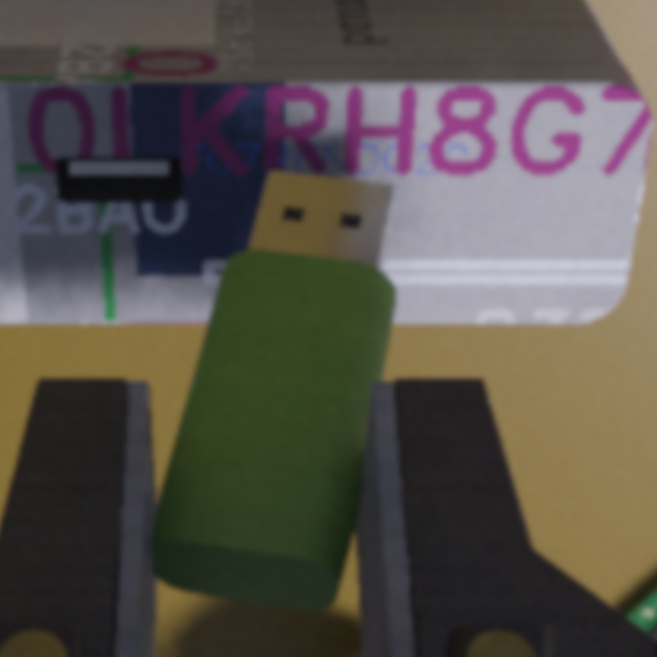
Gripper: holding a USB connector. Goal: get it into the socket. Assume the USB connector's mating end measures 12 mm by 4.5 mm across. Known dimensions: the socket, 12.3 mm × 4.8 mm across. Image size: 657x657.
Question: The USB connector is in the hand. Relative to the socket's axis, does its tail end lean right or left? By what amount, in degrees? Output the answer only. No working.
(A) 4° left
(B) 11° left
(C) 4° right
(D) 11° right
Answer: B
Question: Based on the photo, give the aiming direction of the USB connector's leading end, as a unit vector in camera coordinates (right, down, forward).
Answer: [0.20, -0.77, 0.61]
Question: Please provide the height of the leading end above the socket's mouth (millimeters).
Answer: 4.9 mm
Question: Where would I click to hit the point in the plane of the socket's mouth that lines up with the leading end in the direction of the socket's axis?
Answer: (328, 171)
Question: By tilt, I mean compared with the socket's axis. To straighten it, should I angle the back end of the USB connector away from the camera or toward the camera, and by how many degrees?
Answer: Toward the camera, 17 degrees
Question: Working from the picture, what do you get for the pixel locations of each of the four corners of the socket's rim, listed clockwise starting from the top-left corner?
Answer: (54, 157), (181, 157), (182, 202), (57, 202)
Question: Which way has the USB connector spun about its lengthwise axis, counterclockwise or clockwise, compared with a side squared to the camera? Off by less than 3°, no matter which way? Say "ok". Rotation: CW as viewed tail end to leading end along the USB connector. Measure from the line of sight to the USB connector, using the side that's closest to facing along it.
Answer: Counterclockwise
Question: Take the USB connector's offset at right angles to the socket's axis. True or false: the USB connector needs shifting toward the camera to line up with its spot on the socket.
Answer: False
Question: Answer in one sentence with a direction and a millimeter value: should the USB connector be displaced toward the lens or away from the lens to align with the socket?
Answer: It should be displaced 1.1 mm away from the lens.
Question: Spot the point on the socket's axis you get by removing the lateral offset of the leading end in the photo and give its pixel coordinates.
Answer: (115, 202)
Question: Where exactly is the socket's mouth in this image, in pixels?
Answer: (118, 180)
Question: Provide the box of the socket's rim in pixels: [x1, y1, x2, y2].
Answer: [54, 157, 182, 202]
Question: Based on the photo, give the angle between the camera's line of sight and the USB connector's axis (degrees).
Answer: 43°
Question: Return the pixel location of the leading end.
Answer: (331, 193)
